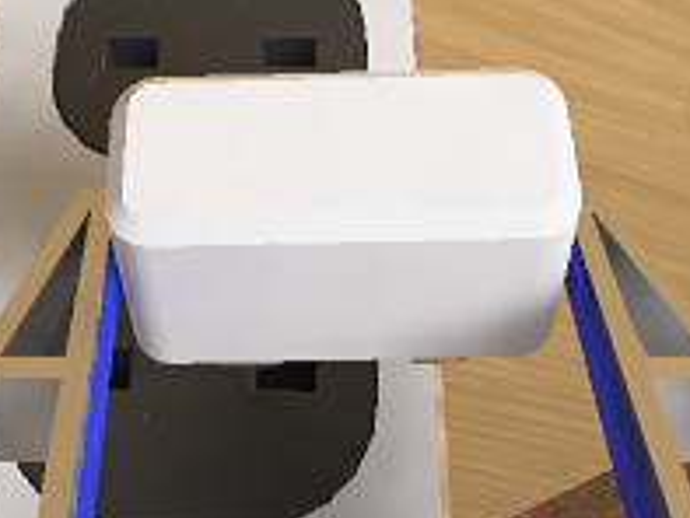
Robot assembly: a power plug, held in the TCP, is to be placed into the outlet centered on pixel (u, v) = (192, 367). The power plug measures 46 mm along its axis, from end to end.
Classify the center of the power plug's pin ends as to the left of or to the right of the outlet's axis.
right
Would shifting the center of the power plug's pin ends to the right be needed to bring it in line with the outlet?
no
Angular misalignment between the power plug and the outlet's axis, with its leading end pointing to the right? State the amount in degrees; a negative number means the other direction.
0.0
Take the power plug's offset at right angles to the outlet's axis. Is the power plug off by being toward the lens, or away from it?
Toward the lens, 2.0 mm.
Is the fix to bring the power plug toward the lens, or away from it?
Away from the lens, 2.0 mm.
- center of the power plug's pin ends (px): (341, 349)
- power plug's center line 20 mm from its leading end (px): (340, 271)
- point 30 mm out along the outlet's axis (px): (170, 251)
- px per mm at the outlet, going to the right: 8.4
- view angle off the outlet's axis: 22.5 degrees
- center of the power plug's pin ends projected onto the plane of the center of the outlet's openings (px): (341, 367)
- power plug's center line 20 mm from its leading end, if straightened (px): (340, 271)
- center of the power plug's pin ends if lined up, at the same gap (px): (189, 349)
